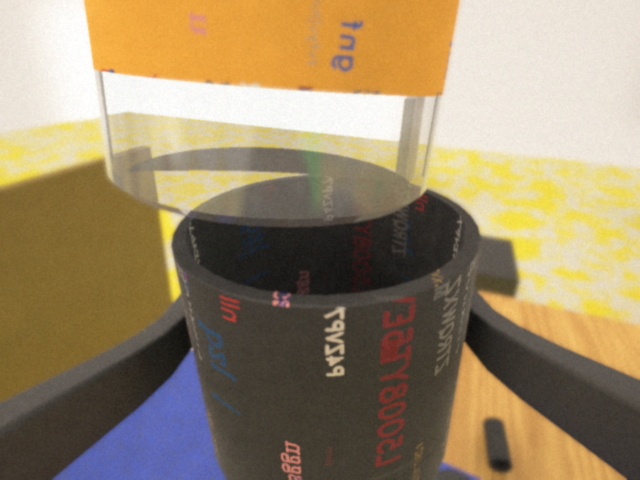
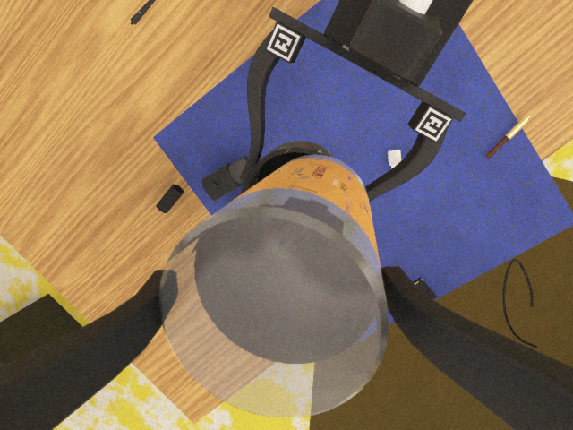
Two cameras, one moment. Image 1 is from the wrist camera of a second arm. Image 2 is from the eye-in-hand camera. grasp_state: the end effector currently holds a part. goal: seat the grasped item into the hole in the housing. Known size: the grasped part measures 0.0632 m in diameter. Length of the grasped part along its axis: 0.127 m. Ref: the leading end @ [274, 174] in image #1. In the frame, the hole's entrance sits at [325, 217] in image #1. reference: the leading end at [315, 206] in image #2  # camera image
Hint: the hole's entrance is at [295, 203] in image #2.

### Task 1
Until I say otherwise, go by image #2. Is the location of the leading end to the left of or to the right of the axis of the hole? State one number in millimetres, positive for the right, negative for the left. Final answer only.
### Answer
12.7
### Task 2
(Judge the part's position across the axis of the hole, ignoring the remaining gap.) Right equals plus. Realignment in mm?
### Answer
-12.7 mm
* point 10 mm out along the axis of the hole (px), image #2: [294, 207]
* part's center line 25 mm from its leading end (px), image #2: [310, 218]
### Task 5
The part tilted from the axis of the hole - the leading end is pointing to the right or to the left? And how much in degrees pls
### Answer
6 degrees right
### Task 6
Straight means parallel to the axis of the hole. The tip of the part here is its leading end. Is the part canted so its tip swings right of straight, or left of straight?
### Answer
Right
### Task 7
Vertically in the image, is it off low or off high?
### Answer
High
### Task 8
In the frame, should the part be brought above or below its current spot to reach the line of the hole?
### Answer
Below
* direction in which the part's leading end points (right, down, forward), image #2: [0.17, -0.24, 0.95]
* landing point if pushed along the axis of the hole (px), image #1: [279, 231]
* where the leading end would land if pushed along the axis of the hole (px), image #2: [315, 201]
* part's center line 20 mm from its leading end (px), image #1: [277, 74]
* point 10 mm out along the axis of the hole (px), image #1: [324, 178]
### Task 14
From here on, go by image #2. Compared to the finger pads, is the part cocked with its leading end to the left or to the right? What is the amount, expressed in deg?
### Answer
12 degrees right
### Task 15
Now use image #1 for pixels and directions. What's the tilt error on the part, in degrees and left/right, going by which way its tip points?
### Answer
6° left
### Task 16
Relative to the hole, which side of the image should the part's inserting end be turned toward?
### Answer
Right
